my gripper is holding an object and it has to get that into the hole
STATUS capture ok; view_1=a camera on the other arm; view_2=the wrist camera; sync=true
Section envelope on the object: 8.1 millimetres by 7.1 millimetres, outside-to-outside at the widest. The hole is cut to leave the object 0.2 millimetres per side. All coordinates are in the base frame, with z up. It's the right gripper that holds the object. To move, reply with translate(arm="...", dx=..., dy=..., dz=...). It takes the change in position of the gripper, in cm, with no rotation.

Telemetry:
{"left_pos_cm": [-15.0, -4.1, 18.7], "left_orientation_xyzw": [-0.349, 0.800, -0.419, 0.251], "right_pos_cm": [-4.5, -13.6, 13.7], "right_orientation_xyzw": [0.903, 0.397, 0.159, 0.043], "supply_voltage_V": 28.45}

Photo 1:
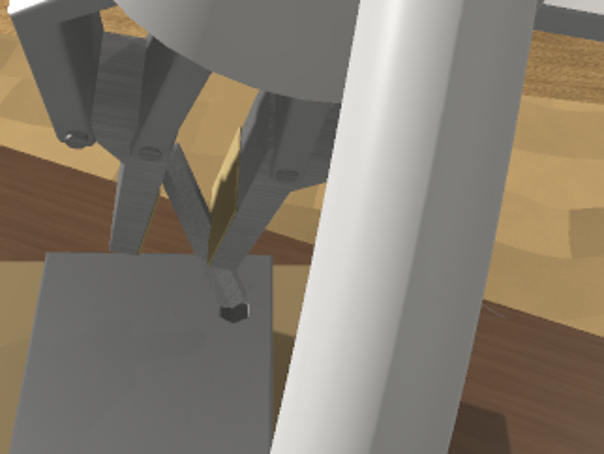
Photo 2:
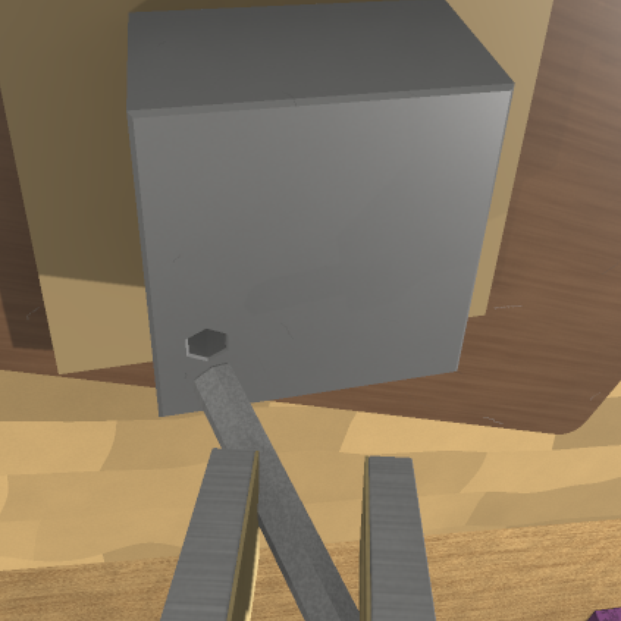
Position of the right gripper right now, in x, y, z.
[-4.5, -13.6, 13.7]
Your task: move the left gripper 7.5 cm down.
translate(arm="left", dx=0.0, dy=0.0, dz=-7.5)
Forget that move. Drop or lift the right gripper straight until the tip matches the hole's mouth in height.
translate(arm="right", dx=0.0, dy=0.0, dz=-1.1)
